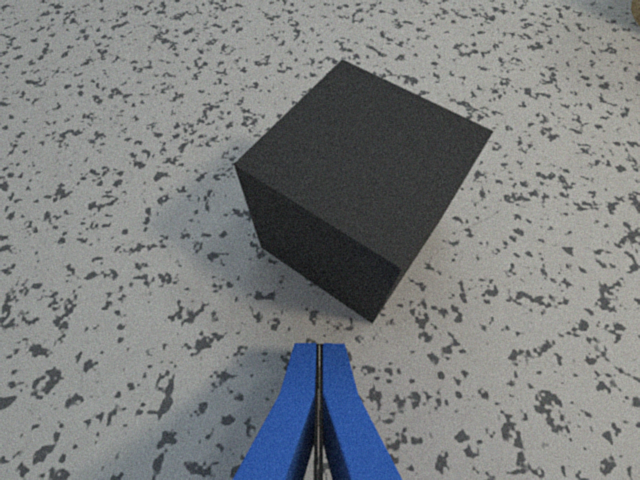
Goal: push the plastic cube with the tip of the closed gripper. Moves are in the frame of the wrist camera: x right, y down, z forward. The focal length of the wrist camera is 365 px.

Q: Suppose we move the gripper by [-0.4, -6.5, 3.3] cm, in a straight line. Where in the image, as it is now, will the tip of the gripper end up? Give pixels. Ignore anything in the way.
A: [307, 154]

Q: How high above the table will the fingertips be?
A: 1.4 cm

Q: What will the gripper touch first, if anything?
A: The plastic cube

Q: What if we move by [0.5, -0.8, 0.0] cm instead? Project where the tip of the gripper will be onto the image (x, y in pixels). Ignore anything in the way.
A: [339, 337]

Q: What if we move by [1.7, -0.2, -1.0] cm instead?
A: [389, 373]

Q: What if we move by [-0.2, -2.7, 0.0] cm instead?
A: [312, 266]

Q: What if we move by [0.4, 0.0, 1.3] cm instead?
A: [334, 351]
